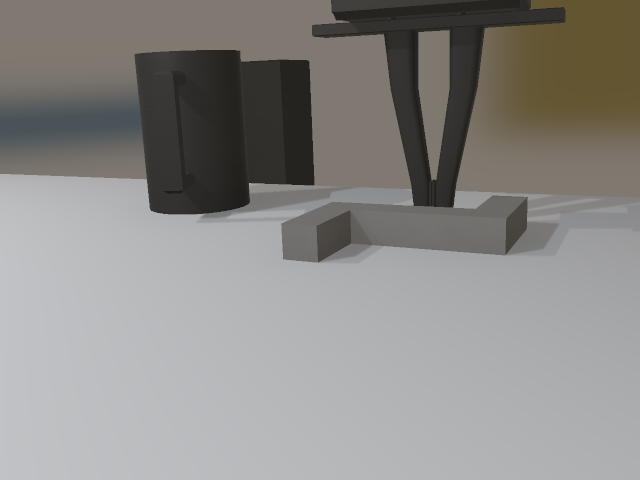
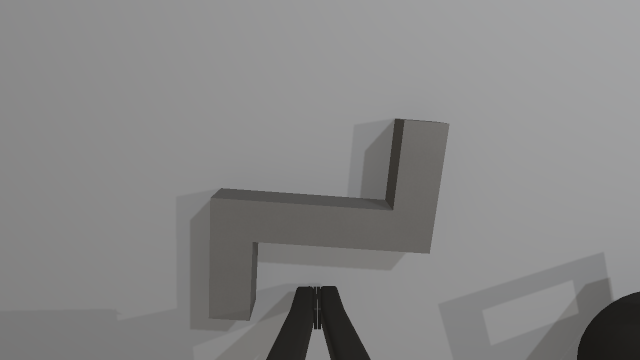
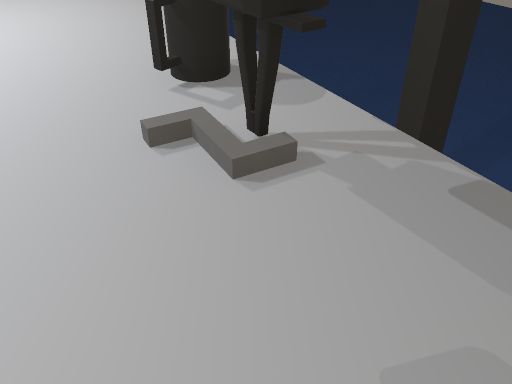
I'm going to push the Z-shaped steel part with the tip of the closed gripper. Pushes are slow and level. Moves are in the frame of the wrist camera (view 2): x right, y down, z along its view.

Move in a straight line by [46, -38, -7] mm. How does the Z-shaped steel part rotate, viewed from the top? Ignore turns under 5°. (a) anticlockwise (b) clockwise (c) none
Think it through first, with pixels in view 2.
The push goes from [316, 295] to [418, 217].
In view 2, it goes mostly right.
The center of mass is at [322, 219].
The push's line passes below the center of mass.
Pushing right, below the center of mass, turns it counterclockwise.
Answer: a

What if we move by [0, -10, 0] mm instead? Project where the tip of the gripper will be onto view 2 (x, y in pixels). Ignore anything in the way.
[316, 274]
